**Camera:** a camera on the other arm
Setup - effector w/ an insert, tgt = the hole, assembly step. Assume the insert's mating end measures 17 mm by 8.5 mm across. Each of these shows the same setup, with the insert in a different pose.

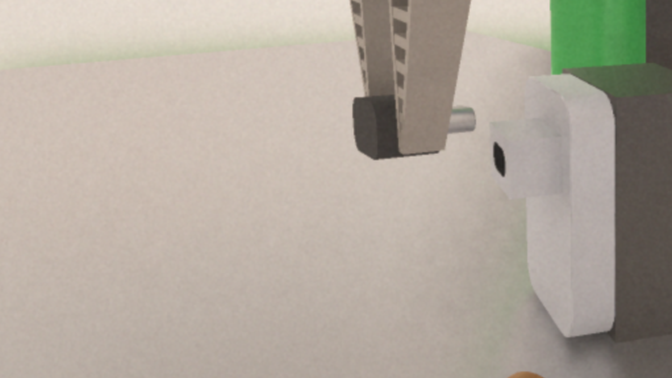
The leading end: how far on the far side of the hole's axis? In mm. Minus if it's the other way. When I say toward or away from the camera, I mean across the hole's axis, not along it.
-7.3
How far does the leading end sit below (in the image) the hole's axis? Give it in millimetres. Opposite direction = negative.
-15.4
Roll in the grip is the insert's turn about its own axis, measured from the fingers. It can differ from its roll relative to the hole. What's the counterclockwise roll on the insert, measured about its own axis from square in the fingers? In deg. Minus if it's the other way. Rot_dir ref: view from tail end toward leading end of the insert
8
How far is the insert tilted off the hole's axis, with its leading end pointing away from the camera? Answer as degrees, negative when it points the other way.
7
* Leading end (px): [468, 118]
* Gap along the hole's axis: 11.3 mm

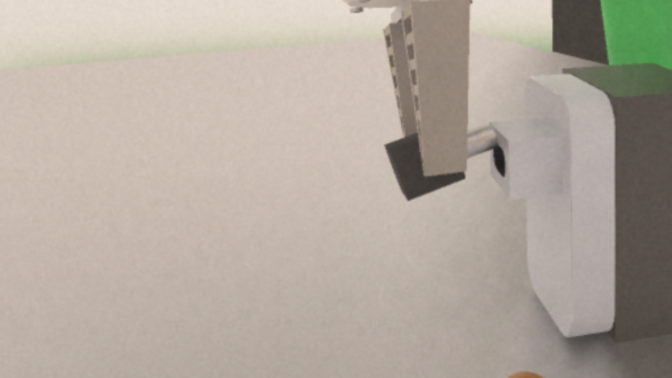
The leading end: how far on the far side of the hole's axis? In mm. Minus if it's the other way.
-1.6
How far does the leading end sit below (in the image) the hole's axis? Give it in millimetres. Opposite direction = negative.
-8.8
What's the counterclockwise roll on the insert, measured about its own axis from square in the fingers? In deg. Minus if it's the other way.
0
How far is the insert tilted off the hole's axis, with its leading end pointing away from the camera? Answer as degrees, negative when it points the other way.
-3
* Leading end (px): [491, 135]
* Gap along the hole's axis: 2.2 mm

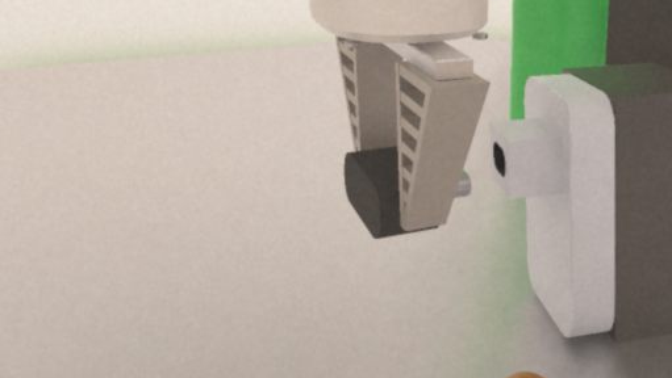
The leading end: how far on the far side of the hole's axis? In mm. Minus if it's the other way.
-2.6
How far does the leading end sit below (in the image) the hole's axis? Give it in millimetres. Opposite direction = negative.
5.7
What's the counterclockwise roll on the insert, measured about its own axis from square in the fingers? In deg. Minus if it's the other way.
-3
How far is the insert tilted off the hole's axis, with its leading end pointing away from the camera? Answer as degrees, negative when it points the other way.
12
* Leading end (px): [462, 179]
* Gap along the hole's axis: 14.5 mm

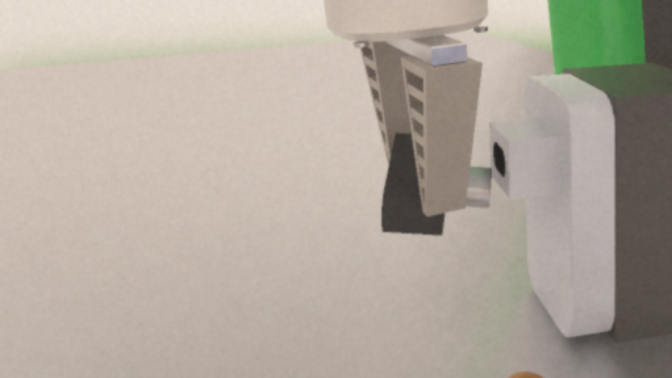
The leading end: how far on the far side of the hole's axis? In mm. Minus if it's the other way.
3.0
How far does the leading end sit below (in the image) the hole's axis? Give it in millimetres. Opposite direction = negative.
9.9
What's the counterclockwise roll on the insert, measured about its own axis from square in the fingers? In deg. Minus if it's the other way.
-30
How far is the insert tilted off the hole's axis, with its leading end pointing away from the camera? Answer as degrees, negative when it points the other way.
-12
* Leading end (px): [490, 187]
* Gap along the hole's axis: 3.4 mm
